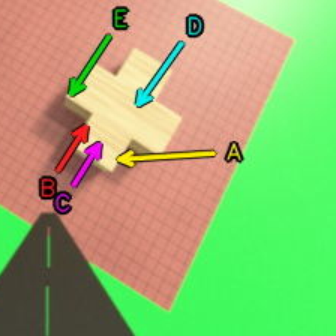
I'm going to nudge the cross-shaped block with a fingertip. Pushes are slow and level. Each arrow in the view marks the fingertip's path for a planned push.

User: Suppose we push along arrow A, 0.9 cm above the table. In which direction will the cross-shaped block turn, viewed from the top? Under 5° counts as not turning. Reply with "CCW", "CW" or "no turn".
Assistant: CW
